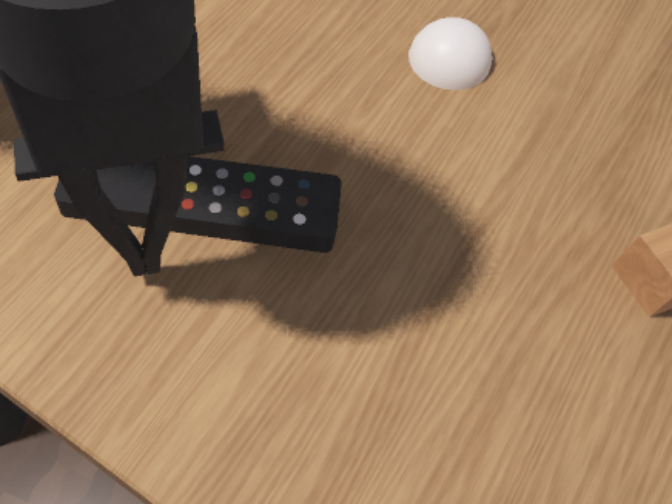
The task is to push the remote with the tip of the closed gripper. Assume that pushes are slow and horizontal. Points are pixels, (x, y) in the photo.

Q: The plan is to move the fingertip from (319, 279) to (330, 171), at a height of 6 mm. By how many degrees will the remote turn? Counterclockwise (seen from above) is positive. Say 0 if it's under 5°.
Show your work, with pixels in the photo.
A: In the photo, it goes mostly up.
The center of mass is at (198, 196).
The push's line passes right of the center of mass.
Pushing up, right of the center of mass, turns it counterclockwise.
Answer: 29
